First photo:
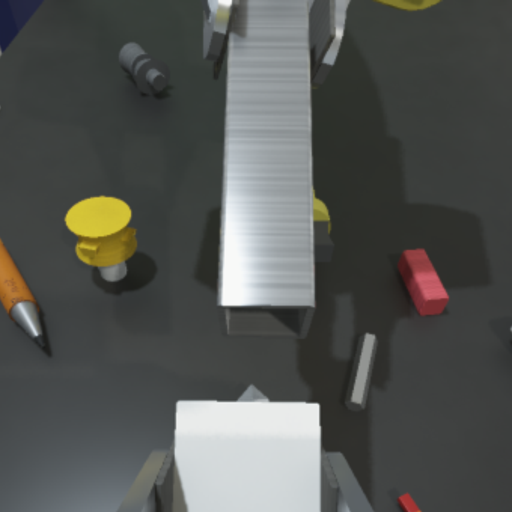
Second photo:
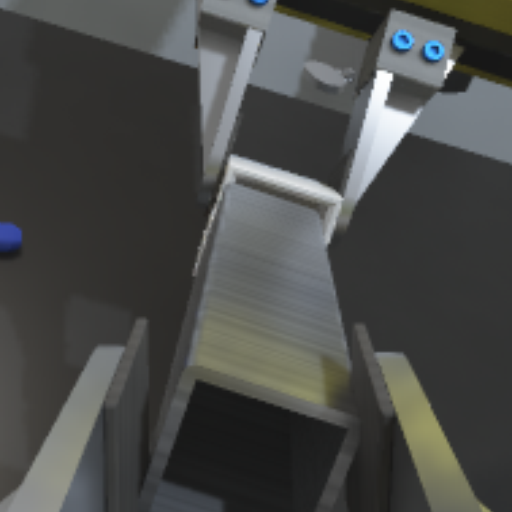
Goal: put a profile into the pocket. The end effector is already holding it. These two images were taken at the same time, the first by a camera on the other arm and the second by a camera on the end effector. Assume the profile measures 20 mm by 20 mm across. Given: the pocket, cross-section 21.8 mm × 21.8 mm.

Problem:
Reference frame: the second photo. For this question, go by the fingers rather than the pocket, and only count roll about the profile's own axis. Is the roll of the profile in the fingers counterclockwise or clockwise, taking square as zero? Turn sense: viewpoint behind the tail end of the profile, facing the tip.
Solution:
clockwise

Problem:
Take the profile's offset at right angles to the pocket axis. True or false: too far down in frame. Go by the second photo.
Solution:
False

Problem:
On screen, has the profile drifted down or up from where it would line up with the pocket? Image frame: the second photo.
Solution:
Up

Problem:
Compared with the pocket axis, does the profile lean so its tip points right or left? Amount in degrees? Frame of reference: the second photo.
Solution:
right, 2 deg

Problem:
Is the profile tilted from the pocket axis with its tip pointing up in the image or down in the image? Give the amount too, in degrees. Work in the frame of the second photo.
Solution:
up, 7 deg

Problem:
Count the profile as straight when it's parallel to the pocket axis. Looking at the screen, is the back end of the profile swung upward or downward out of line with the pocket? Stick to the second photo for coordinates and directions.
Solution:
downward
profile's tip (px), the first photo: (264, 323)
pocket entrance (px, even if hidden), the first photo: (248, 407)
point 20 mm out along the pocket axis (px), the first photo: (249, 317)
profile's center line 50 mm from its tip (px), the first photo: (267, 137)
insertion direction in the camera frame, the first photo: [-0.02, 0.99, -0.17]
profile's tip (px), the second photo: (258, 241)
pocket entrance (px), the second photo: (267, 238)
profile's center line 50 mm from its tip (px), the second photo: (253, 343)
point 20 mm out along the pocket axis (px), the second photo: (271, 256)
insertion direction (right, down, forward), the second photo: [0.01, -0.12, 0.99]
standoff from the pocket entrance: 18.3 mm
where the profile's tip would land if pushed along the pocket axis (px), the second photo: (255, 226)
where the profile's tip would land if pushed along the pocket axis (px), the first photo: (263, 406)

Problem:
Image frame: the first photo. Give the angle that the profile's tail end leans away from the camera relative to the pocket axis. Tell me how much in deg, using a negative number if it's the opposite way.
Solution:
7

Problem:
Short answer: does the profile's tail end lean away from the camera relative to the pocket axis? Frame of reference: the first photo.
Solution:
yes
